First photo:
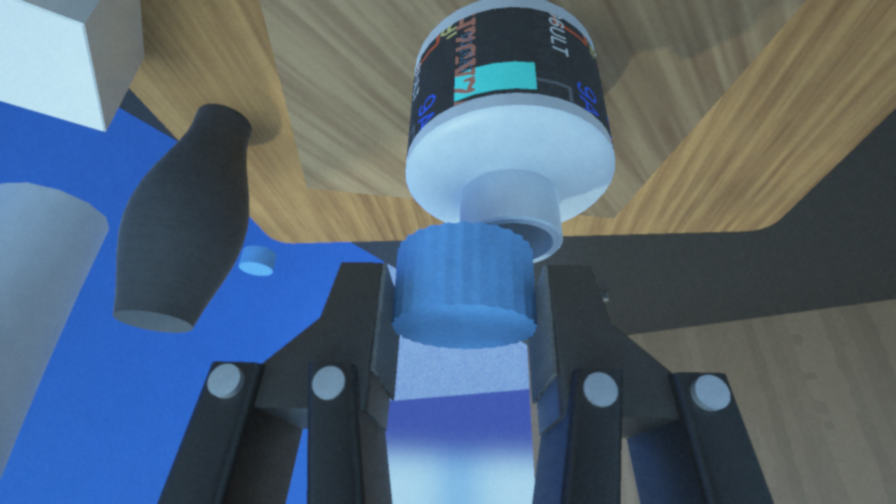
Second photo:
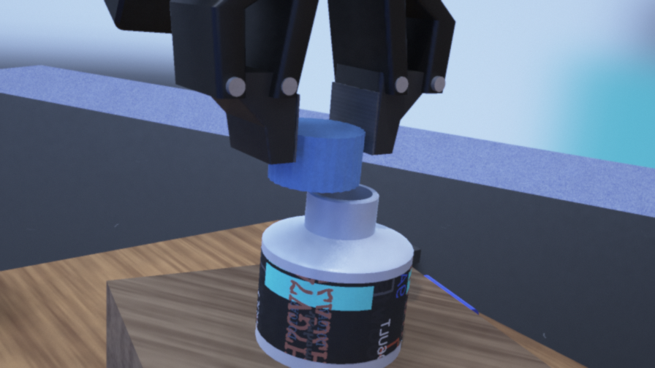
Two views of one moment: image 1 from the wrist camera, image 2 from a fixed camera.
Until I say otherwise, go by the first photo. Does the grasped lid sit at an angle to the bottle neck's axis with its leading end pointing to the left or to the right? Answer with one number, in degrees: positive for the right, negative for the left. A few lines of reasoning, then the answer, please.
Leading end at (464, 256)
10 mm back along its center line: (464, 302)
If it were straight, that would be at (464, 302)
The difference has a component of 0.0 px to the left
At about 5.2 px/mm, that's 0.0 / 5.2 = 0.0 mm
Its tail end leans asin(0.0 / 10) = 0° that way
=> 0

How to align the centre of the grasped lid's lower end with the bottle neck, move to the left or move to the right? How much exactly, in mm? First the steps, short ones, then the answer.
Leading end at (464, 256), bottle neck at (510, 244)
Gap along the axis ≈ 4.0 mm
Pushed straight on, it lands at (464, 238)
Its miss has a component of 45.3 px to the left
Scale that way ≈ 4.8 px/mm
Offset = 45.3 / 4.8 = 9.4 mm
=> right, 9.4 mm

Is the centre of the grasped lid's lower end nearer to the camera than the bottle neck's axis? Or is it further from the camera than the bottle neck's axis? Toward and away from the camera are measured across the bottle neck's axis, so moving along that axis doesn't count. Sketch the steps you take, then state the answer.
The first photo: leading end at (464, 256), bottle neck at (510, 244)
The second photo: leading end at (313, 178), bottle neck at (343, 190)
Let g be the gap along the axis, d the offset away from the first photo's camera, and s the offset to the right in the first photo
s ≈ -9.4 mm
In the first photo it looks 1.9 mm out along the axis: 0.88 g + 0.47 d + 0.03 s = 1.9
In the second photo it looks 2.6 mm out along the axis: 0.96 g - 0.22 d + 0.19 s = 2.6
Solving: g = 3.9 mm, d = -2.7 mm
=> nearer
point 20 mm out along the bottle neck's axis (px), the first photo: (514, 337)
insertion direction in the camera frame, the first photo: [0.03, -0.88, 0.47]
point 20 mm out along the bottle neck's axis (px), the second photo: (350, 125)
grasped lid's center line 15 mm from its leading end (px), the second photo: (318, 128)
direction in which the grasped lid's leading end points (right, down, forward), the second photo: [-0.09, 0.95, 0.28]
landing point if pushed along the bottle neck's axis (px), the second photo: (312, 191)

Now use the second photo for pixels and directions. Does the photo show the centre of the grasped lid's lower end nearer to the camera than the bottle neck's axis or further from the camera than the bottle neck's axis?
nearer

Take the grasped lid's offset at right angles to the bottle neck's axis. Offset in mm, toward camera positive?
3.9 mm
